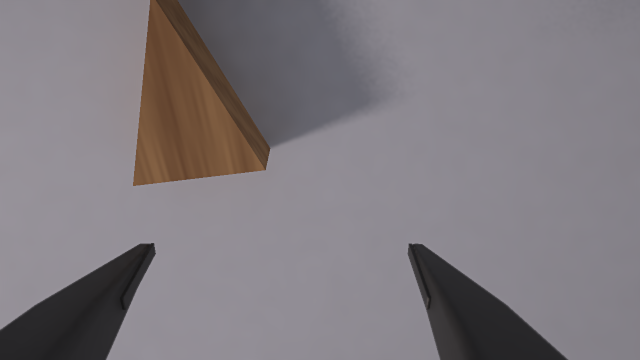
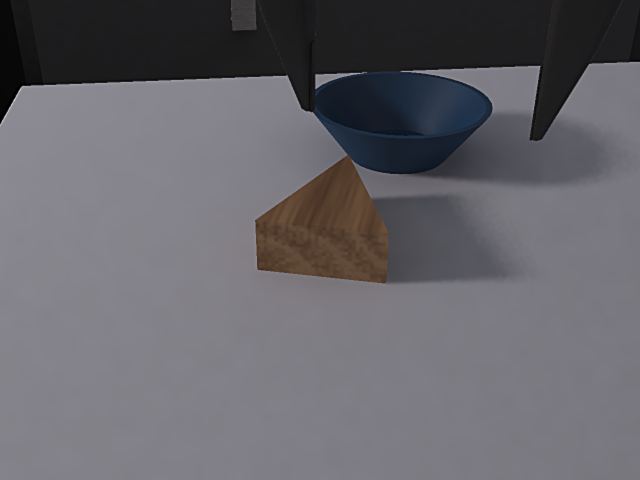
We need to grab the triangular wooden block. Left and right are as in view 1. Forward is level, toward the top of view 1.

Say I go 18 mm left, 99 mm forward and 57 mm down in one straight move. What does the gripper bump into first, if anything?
The bowl
